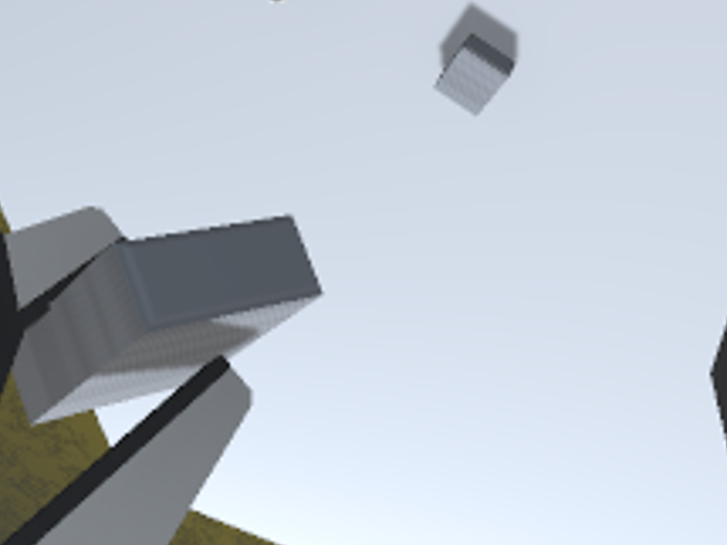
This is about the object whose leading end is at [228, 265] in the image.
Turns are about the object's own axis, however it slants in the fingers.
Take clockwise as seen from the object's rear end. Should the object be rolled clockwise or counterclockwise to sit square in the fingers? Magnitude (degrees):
Clockwise, 23°

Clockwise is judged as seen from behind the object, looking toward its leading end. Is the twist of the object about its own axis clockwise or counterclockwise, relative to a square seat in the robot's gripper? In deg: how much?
Counterclockwise, 23°

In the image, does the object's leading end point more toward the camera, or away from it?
Toward

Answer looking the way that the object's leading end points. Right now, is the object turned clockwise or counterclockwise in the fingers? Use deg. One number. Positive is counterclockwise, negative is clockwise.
23

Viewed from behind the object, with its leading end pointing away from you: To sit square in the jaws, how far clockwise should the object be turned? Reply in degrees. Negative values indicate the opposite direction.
23
